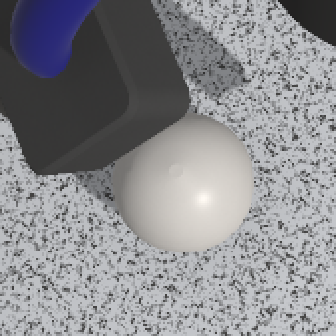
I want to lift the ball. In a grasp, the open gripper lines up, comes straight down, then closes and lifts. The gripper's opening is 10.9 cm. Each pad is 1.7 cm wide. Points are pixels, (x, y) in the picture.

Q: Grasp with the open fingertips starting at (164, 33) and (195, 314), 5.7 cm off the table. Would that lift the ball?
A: No
